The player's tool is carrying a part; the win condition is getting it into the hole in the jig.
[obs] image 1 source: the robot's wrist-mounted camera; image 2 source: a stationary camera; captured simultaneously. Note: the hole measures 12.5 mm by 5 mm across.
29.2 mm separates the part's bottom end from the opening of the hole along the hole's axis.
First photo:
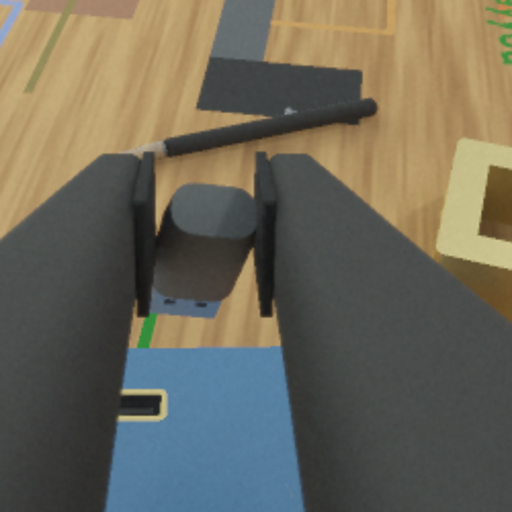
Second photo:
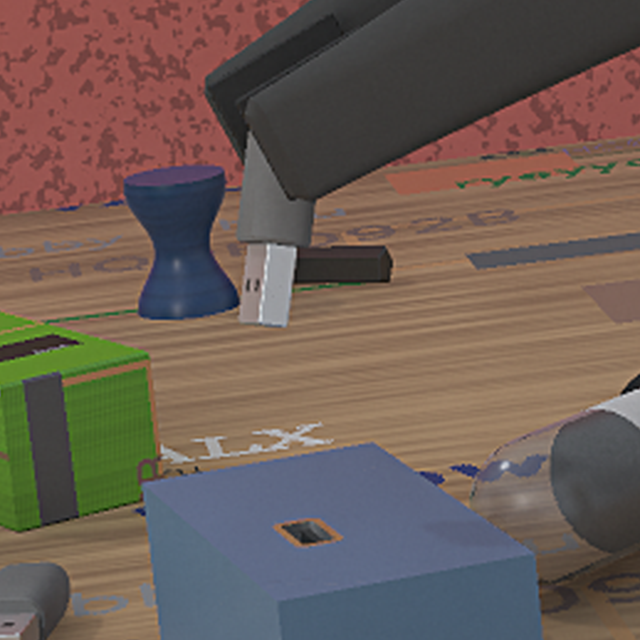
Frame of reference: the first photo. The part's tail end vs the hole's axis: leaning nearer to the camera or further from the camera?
Nearer
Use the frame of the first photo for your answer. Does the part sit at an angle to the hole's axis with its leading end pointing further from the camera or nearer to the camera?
Further
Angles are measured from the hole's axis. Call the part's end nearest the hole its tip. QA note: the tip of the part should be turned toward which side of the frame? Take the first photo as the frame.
Right
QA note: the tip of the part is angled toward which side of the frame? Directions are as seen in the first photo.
Left
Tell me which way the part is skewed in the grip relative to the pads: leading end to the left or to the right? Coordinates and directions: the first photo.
Left
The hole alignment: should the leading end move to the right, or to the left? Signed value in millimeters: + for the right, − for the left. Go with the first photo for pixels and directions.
-11
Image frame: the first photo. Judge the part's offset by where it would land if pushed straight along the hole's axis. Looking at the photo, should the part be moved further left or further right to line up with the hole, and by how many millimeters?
Further left, 11 mm
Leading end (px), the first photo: (181, 304)
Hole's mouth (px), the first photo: (129, 405)
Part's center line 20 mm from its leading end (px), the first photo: (199, 253)
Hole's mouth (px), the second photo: (307, 532)
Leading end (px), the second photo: (262, 325)
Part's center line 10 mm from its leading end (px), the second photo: (270, 257)
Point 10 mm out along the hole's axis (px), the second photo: (300, 466)
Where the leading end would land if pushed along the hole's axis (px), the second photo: (283, 517)
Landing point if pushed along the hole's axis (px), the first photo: (183, 401)
